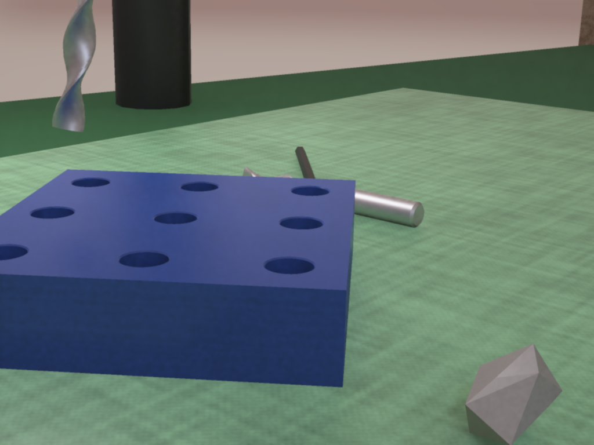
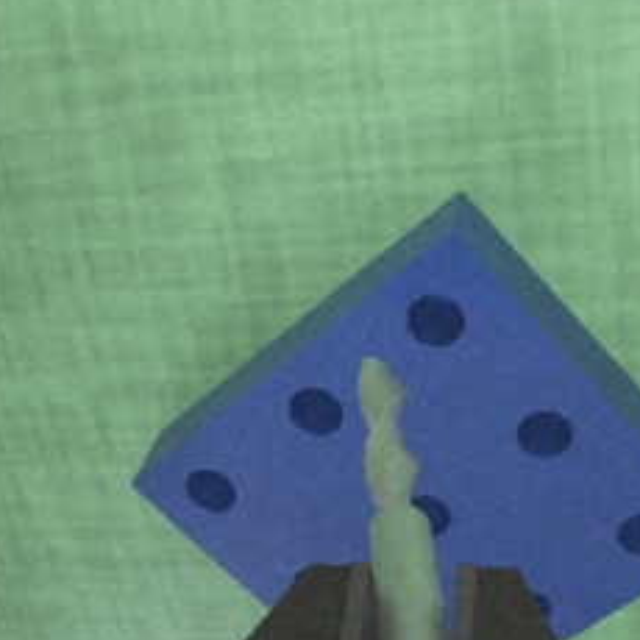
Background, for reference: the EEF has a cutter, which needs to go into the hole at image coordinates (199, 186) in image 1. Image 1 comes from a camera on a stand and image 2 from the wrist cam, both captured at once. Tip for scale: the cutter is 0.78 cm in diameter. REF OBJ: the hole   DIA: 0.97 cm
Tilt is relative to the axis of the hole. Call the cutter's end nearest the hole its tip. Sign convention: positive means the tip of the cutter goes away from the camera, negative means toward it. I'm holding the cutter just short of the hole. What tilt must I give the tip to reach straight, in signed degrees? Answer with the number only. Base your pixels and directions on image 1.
4.2
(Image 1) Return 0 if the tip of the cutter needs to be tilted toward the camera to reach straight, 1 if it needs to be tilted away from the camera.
1
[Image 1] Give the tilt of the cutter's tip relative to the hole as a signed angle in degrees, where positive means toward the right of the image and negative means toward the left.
-10.5°
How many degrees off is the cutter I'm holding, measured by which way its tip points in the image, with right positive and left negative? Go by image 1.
-10.5°
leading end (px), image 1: (67,129)
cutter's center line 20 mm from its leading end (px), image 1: (78,48)
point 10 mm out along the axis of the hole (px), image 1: (199,148)
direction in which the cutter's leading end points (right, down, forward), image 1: [-0.18, 0.97, 0.18]
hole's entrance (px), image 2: (545,435)
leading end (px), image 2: (381,374)
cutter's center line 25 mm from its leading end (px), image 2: (392,467)
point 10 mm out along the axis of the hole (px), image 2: (544,467)
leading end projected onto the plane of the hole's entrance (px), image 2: (394,330)
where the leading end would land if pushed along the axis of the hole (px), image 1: (70,187)
